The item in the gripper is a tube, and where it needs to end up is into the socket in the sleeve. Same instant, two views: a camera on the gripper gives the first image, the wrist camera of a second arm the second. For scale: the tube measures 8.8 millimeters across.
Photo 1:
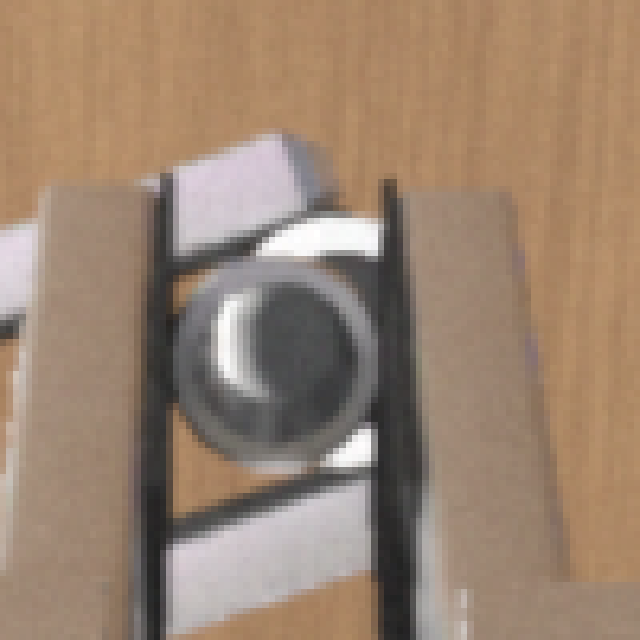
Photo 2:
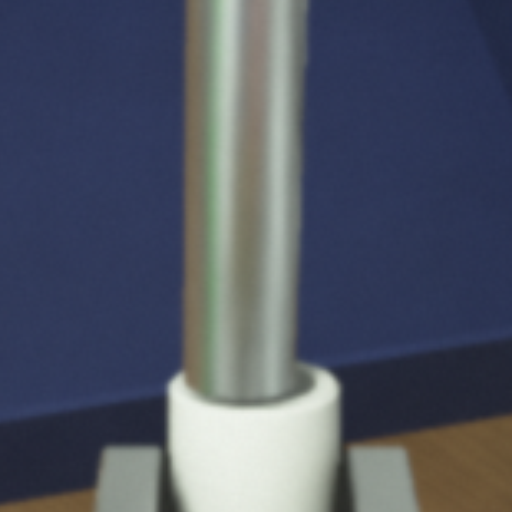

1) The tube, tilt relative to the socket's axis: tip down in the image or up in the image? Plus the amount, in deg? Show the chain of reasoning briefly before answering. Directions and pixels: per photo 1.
Tip at (277, 341)
30 mm back along its center line: (276, 352)
If it were straight, that would be at (257, 345)
The difference has a component of 7.4 px down in the image
At about 21.8 px/mm, that's 7.4 / 21.8 = 0.3 mm
Its rear end leans asin(0.3 / 30) = 1° that way, so its tip points up in the image
Answer: Up, 1 degree
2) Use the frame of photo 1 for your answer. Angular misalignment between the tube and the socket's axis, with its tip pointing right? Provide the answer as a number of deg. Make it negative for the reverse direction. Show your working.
Tip at (277, 341)
30 mm back along its center line: (276, 352)
If it were straight, that would be at (257, 345)
The difference has a component of 19.2 px right
At about 21.77 px/mm, that's 19.2 / 21.77 = 0.9 mm
Its rear end leans asin(0.9 / 30) = 2° that way, so its tip points left
Answer: -2
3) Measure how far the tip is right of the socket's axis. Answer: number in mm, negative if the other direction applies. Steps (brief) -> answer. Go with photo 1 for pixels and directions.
Tip at (277, 341), socket at (344, 341)
Gap along the axis ≈ 1.3 mm
Pushed straight in, it lands at (278, 341)
Its miss has a component of 66.3 px left
Scale that way ≈ 18.18 px/mm
Offset = 66.3 / 18.18 = 3.6 mm
Answer: -3.6
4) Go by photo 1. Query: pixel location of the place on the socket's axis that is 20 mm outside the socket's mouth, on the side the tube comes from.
(339, 343)
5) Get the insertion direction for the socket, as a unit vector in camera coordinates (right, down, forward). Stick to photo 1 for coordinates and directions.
[0.03, 0.03, 1.00]
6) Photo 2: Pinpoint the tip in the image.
(239, 381)
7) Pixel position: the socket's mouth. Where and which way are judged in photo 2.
(254, 382)
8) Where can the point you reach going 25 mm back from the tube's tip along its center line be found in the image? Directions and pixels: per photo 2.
(245, 59)
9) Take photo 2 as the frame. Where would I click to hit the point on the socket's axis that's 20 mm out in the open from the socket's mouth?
(254, 136)
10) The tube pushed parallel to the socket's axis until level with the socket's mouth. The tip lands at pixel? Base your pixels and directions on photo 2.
(239, 397)
